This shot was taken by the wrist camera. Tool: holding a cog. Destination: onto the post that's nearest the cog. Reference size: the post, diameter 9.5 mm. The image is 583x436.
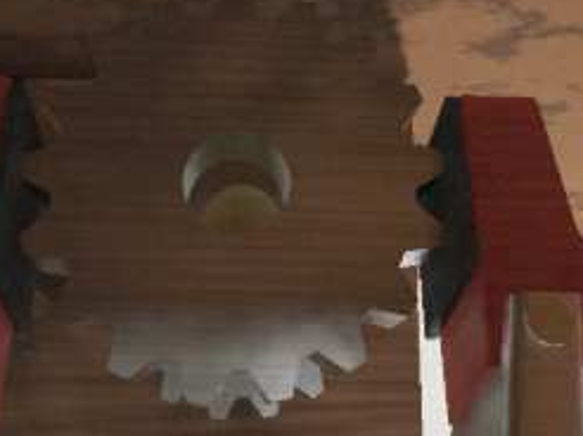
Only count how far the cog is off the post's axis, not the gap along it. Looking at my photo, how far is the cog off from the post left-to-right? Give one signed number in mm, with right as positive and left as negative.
-1 mm
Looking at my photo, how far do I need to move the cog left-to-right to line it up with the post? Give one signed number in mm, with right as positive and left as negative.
+1 mm
